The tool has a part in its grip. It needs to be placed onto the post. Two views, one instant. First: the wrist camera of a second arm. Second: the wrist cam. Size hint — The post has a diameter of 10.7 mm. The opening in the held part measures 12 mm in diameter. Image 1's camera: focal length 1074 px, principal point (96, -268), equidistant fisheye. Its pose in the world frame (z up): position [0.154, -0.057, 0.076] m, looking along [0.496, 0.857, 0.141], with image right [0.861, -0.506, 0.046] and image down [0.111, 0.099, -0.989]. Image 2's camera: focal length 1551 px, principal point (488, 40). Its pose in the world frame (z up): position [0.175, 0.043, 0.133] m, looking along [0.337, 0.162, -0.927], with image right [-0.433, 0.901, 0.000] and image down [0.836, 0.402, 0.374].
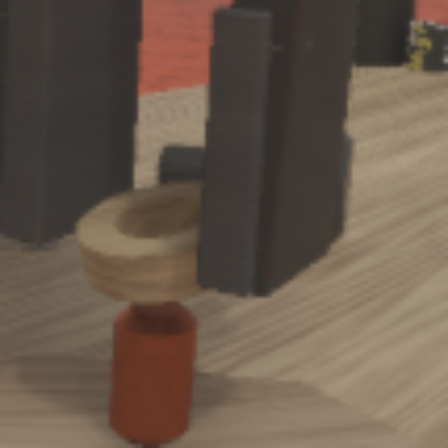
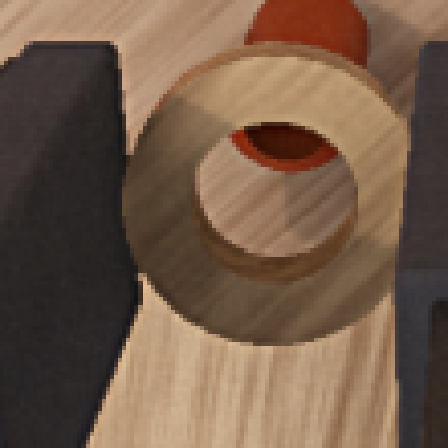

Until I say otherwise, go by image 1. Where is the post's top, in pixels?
(157, 306)
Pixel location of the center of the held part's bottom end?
(169, 262)
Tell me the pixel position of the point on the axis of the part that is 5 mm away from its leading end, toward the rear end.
(163, 229)
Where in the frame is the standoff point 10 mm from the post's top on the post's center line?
(161, 234)
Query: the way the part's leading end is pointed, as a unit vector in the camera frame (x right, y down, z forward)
[0.17, 0.99, -0.02]
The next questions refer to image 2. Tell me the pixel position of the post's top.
(285, 123)
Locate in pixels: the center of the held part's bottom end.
(277, 180)
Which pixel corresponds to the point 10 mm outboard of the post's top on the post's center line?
(269, 181)
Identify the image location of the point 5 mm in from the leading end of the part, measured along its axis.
(275, 197)
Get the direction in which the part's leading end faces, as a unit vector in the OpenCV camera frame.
[-0.11, -0.16, 0.98]
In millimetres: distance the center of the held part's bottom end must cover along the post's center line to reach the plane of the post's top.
5.5 mm
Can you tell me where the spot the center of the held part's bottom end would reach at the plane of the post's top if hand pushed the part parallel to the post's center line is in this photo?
(286, 148)
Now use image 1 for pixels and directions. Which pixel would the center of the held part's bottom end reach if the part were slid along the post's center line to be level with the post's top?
(166, 301)
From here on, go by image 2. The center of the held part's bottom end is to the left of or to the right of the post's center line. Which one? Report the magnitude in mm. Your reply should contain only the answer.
0.6 mm right
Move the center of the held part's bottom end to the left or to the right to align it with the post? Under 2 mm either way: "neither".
neither
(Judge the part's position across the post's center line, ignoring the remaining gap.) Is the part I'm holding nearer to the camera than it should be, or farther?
It's farther than it should be.
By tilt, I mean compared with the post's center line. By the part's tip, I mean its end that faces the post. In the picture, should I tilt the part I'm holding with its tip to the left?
No
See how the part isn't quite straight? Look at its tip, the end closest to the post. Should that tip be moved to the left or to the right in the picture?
Right
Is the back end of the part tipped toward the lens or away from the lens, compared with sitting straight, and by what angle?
Toward the lens, 14°
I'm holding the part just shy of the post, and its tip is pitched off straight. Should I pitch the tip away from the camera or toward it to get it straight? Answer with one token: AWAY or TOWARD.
TOWARD
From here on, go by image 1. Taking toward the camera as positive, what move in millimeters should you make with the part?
1.9 mm
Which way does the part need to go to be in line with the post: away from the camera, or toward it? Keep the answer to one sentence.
It needs to go toward the camera.
